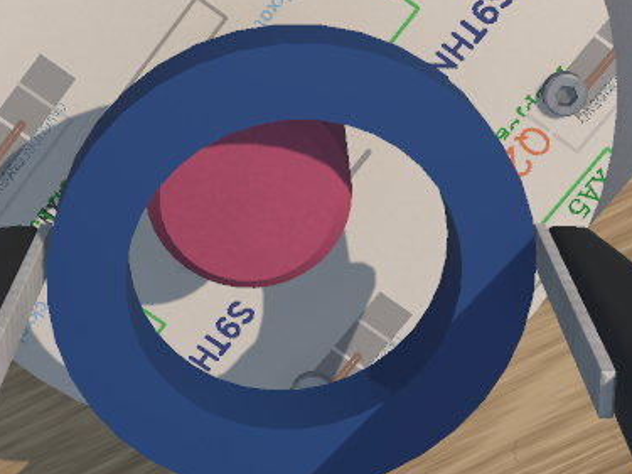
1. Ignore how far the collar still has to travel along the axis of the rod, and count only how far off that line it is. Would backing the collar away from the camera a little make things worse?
Yes

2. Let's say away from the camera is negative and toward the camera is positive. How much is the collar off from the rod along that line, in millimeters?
-3.5 mm

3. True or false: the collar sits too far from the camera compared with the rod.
True

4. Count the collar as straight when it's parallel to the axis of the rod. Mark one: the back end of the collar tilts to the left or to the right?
right

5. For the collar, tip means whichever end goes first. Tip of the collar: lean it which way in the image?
Right

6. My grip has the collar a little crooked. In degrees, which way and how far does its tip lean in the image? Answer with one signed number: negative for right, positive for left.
5.1°

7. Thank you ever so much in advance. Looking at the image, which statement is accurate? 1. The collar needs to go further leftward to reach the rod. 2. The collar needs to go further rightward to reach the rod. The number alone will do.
1

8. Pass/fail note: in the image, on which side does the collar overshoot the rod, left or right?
Right

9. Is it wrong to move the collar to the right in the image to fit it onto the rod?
Yes
